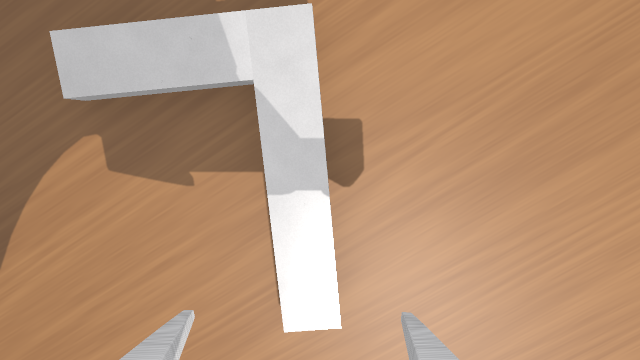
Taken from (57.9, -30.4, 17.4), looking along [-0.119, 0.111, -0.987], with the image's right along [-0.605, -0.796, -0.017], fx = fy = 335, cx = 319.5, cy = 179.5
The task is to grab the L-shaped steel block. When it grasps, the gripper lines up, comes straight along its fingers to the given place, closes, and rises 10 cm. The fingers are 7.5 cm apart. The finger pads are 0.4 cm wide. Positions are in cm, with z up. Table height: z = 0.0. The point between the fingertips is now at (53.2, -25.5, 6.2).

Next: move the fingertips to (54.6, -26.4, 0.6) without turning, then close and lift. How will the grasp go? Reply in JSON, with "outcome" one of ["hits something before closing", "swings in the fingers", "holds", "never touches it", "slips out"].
{"outcome": "swings in the fingers"}

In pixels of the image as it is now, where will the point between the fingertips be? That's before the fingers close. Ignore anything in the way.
(302, 223)
